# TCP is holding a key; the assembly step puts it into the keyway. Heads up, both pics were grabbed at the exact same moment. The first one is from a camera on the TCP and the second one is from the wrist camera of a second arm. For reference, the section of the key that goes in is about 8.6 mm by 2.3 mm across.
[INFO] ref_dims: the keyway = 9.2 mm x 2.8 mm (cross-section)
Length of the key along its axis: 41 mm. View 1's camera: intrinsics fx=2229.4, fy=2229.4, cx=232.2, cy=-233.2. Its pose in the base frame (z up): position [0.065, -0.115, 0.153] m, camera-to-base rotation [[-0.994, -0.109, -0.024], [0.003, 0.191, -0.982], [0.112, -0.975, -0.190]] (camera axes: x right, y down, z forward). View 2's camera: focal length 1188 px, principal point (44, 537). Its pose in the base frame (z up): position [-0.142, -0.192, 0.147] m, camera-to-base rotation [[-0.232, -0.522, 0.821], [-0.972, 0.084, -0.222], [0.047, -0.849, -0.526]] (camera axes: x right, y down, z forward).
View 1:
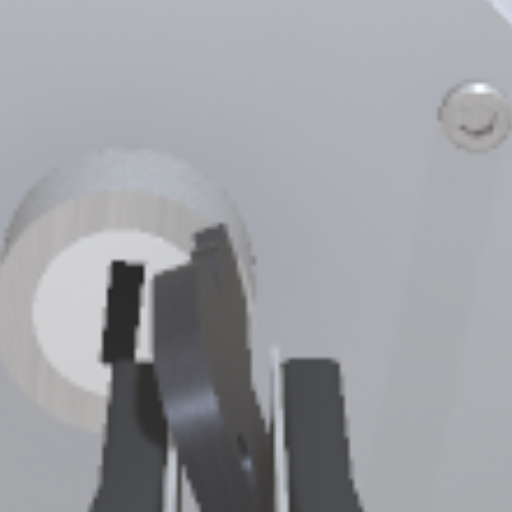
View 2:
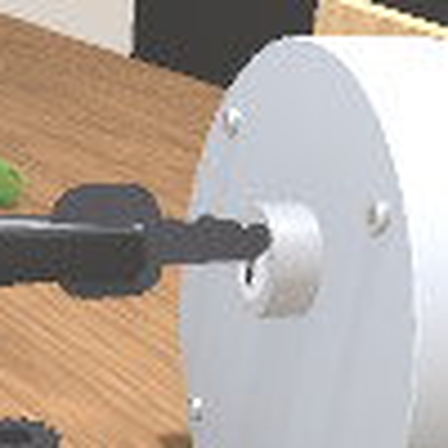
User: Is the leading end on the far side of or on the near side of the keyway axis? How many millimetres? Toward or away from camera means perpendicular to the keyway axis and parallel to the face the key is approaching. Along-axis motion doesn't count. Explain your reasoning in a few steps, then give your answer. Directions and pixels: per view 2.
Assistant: View 2: leading end at (268, 236), keyway at (251, 262)
View 1: leading end at (215, 241), keyway at (122, 314)
Let g be the gap along the axis, d the offset away from view 2's camera, and s the offset downward in view 2
s ≈ -4.6 mm
In view 2 it looks -3.2 mm out along the axis: 0.92 g + 0.39 d = -3.2
In view 1 it looks 6.9 mm across the axis (right is positive): -0.95 d + 0.32 s = 6.9
Solving: g = 0.3 mm, d = -8.8 mm
=> Near side, 8.8 mm
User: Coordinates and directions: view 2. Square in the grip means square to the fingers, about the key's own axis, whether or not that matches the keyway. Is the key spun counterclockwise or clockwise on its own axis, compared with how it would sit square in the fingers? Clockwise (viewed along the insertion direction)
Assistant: Counterclockwise
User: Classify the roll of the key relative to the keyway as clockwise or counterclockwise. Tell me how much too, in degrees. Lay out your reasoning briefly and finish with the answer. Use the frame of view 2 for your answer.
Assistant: Across its leading end, its midline runs from (268, 228) to (269, 243)
Matched to the keyway, that would run from (269, 229) to (267, 243)
So it's rolled about 25° counterclockwise
=> Counterclockwise, 25 deg
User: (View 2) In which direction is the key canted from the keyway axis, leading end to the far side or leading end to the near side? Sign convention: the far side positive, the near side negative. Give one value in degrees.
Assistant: 1
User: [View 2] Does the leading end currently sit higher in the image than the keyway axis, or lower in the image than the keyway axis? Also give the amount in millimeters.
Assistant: Higher, 4.6 mm
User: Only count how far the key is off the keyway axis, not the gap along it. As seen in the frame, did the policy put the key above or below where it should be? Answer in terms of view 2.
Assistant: Above
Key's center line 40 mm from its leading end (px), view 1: (224, 494)
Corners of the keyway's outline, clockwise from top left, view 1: (111, 260), (145, 263), (133, 367), (99, 364)
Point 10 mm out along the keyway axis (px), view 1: (116, 369)
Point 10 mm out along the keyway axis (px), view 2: (202, 263)
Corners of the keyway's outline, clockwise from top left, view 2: (251, 236), (257, 241), (250, 287), (245, 282)
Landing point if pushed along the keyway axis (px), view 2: (270, 236)
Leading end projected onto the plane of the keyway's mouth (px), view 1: (215, 239)
